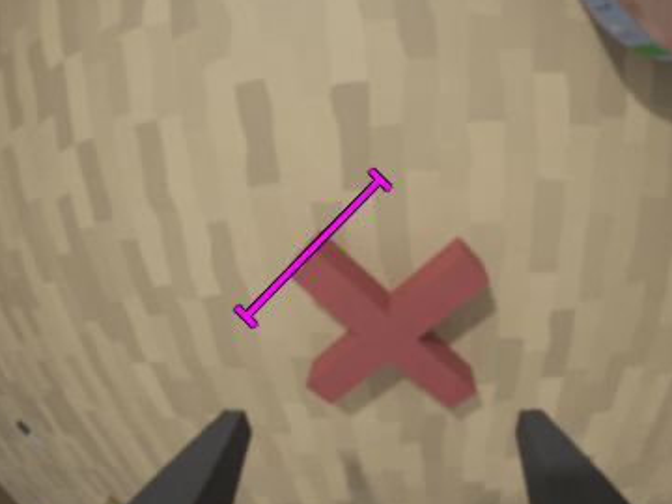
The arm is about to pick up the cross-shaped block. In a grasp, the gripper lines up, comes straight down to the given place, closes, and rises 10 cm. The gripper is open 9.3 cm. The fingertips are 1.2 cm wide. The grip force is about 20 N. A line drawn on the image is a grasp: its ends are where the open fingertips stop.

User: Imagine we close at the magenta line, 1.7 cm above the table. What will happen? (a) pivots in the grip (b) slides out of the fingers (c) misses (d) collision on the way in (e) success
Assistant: e
